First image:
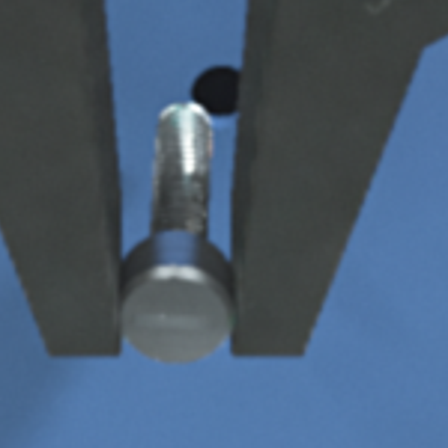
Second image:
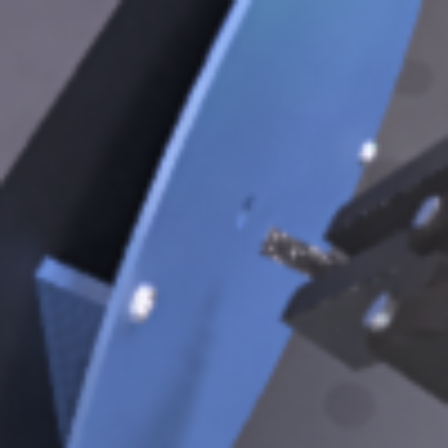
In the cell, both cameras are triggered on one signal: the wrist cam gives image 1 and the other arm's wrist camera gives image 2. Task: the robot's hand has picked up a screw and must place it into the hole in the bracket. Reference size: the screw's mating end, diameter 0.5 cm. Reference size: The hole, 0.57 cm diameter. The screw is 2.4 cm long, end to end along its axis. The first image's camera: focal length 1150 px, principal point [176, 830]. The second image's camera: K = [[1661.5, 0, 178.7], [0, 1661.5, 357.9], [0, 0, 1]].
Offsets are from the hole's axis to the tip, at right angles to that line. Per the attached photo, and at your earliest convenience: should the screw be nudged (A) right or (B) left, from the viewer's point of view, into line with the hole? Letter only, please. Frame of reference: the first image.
A
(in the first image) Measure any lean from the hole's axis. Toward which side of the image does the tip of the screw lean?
Right
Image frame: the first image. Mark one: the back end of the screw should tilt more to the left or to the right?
right
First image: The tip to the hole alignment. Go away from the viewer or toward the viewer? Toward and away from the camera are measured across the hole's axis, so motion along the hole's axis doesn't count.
Away
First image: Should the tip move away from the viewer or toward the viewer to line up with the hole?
Away
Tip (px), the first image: [184, 129]
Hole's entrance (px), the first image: [220, 97]
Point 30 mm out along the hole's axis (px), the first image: [227, 333]
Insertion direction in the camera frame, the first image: [0.00, -0.90, 0.43]
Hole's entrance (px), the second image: [244, 212]
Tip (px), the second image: [266, 240]
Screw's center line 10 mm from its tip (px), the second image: [323, 267]
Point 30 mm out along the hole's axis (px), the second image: [420, 287]
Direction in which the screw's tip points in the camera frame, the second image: [-0.88, -0.44, 0.20]
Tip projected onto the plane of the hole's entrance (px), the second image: [235, 227]
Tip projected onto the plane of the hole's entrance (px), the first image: [184, 91]
